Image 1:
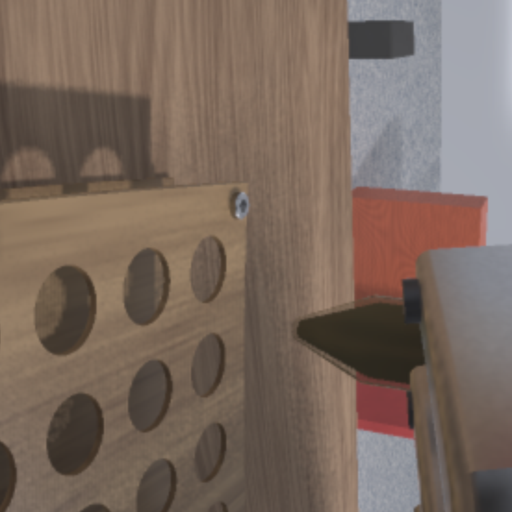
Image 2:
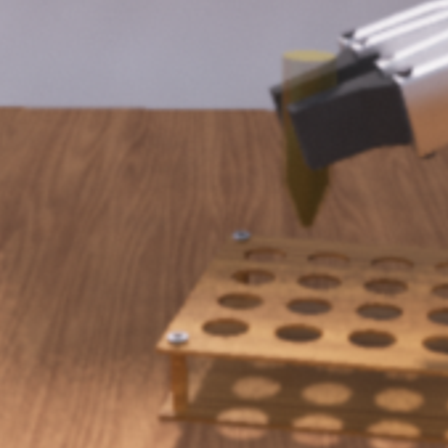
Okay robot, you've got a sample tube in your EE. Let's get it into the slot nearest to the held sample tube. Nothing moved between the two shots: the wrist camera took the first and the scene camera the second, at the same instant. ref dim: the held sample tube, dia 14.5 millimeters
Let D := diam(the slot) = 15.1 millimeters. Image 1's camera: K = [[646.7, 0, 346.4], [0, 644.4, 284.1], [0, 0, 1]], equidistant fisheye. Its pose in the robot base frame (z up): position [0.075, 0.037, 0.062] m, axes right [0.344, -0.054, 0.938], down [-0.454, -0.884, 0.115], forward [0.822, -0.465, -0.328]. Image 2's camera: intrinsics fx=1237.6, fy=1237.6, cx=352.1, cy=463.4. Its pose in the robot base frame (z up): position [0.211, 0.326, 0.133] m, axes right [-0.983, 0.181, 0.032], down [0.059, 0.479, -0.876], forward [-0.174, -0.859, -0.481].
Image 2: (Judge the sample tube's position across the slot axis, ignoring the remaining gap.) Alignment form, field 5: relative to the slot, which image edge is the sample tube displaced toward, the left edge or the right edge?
Right edge

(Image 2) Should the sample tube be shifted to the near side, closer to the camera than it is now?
Yes

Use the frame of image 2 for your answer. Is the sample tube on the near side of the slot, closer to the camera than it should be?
No

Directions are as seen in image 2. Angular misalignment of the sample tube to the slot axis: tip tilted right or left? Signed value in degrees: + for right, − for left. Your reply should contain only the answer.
0

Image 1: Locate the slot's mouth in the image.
[147, 286]

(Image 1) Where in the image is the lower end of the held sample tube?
[296, 328]

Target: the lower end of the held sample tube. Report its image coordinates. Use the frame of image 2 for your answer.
[306, 227]

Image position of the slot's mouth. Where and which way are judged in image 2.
[298, 333]

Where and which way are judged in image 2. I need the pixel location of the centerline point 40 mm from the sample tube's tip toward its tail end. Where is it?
[308, 86]

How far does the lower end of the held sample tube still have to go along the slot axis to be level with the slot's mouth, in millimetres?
32 mm

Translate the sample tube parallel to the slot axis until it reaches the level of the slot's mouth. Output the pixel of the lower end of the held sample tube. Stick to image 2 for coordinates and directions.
[305, 329]

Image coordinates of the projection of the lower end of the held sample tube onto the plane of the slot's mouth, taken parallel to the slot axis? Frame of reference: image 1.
[143, 303]
